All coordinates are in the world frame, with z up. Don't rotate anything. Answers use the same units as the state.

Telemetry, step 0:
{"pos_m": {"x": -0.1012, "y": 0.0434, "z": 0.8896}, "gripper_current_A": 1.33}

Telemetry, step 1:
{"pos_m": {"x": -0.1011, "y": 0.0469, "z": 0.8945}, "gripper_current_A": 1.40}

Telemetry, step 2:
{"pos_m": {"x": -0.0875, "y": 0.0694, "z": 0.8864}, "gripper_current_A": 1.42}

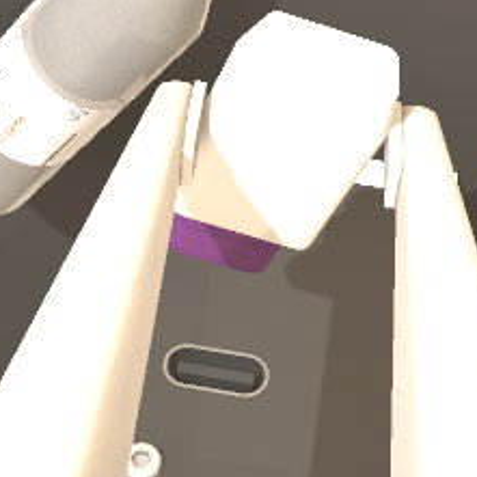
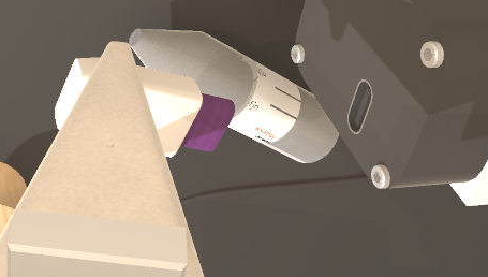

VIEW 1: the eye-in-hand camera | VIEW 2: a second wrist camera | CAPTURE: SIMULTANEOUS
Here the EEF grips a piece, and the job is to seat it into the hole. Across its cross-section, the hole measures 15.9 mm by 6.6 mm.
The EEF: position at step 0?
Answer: {"x": -0.1012, "y": 0.0434, "z": 0.8896}
